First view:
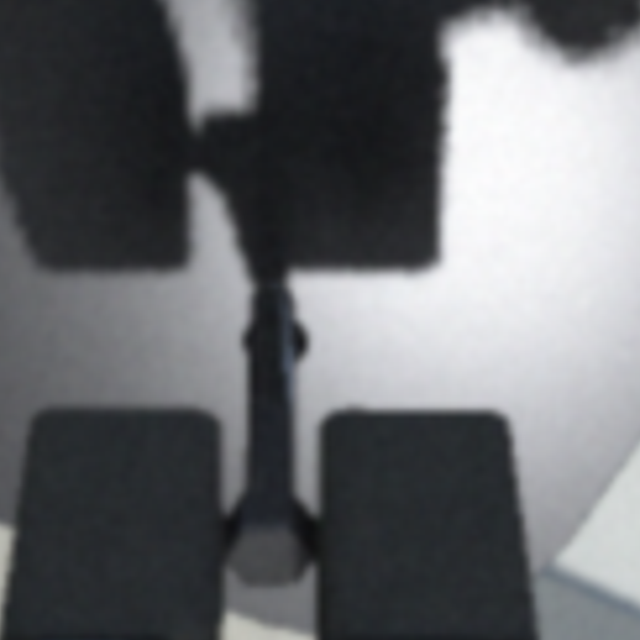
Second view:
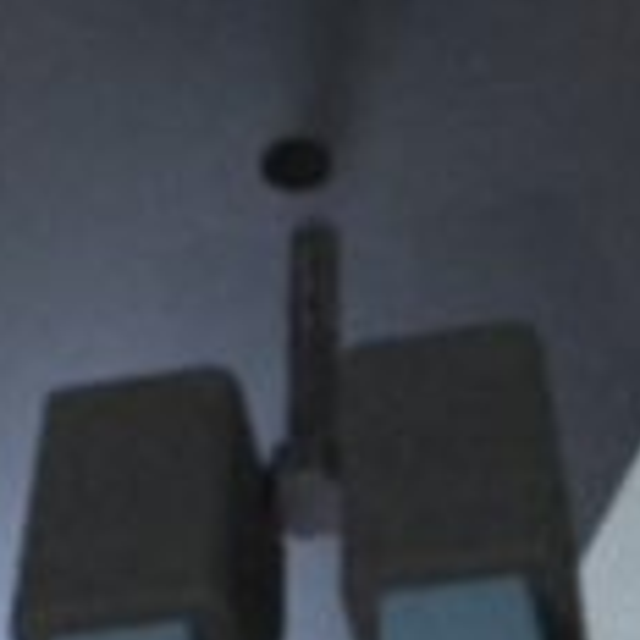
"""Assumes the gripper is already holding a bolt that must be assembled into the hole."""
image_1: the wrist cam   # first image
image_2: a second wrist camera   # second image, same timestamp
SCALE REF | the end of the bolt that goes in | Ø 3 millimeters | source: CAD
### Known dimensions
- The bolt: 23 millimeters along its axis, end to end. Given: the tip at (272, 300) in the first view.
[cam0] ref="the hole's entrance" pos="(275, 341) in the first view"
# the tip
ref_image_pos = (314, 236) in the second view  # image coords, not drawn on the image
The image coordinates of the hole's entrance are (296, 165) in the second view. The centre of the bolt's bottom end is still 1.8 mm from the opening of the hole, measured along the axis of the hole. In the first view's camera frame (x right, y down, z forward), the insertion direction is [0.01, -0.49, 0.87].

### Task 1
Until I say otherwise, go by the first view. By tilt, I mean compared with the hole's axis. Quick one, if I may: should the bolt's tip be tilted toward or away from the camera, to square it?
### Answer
Away
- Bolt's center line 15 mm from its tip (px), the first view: (270, 458)
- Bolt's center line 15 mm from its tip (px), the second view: (312, 403)
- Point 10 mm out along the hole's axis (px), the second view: (298, 282)
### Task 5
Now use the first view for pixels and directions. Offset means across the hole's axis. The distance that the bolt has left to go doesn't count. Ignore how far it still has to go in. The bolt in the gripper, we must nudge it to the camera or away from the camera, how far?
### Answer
Away from the camera, 4.2 mm.
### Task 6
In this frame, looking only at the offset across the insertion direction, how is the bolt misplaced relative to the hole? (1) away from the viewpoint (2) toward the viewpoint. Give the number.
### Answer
2
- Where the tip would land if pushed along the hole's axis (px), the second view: (313, 216)
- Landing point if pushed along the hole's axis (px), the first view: (272, 285)
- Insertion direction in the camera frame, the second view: [-0.01, -0.65, 0.76]
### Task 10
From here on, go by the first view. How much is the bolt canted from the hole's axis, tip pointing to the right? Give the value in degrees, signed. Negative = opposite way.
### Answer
0.0
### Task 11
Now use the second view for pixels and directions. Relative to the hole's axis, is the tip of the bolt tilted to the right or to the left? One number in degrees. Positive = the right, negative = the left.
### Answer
1.1
